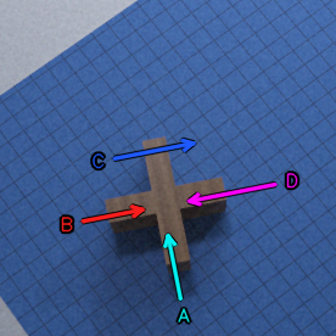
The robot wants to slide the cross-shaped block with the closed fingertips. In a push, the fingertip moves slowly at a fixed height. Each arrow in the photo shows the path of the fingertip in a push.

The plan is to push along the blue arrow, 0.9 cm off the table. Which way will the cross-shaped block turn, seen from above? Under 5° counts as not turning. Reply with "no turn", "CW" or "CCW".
CW
